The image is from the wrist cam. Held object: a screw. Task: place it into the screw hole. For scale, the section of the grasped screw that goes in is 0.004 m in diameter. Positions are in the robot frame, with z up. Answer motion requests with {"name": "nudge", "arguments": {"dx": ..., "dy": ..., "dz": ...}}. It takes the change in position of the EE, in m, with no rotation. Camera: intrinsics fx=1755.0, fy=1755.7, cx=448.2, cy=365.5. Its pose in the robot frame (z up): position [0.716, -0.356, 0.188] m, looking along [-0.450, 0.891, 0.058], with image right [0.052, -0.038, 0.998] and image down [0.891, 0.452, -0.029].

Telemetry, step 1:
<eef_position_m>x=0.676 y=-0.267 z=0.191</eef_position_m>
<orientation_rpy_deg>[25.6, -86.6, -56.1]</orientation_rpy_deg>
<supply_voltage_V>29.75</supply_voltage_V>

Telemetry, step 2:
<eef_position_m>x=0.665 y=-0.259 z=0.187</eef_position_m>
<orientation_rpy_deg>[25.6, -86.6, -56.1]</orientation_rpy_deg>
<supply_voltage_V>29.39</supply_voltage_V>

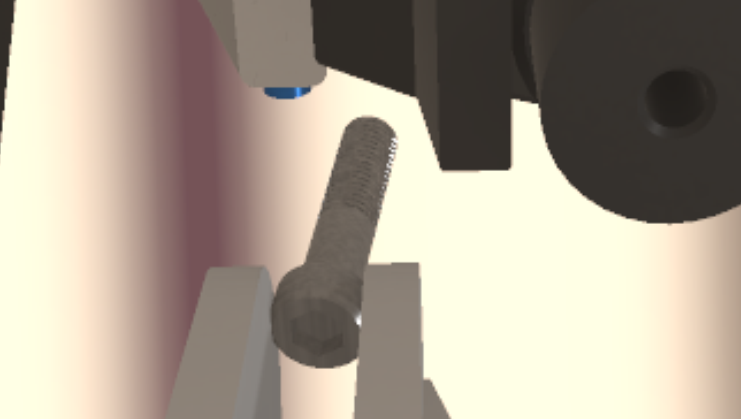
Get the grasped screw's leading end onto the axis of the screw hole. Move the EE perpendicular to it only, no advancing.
{"name": "nudge", "arguments": {"dx": 0.000, "dy": -0.002, "dz": 0.022}}

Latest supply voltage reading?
29.39 V

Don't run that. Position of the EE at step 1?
x=0.676 y=-0.267 z=0.191
